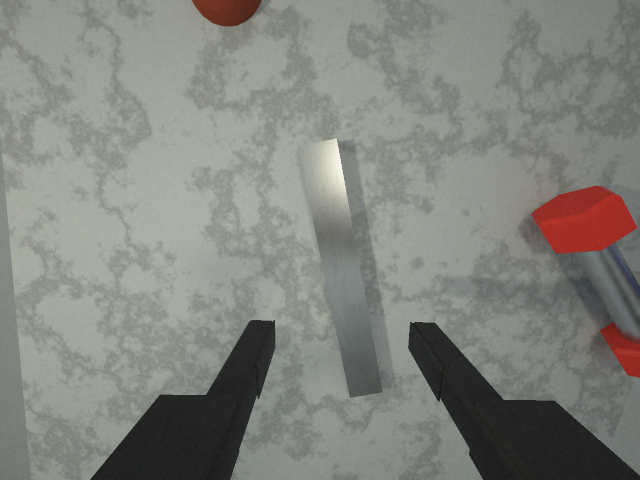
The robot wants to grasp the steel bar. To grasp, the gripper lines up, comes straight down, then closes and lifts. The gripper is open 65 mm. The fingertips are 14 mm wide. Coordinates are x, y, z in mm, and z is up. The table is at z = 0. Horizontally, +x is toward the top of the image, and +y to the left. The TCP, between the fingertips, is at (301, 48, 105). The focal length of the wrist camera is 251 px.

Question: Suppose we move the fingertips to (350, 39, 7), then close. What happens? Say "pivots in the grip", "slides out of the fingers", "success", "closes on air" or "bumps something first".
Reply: pivots in the grip

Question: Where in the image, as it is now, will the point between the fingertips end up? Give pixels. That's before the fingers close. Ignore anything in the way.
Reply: (344, 217)

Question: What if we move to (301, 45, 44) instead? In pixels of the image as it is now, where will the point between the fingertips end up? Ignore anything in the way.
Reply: (339, 289)

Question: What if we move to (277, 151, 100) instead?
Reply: (144, 369)

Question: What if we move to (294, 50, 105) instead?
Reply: (336, 347)

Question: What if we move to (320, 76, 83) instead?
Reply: (288, 281)

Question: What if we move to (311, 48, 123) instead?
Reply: (345, 334)

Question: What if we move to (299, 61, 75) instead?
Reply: (316, 311)

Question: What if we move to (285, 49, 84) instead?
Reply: (336, 340)

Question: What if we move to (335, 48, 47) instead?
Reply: (336, 243)
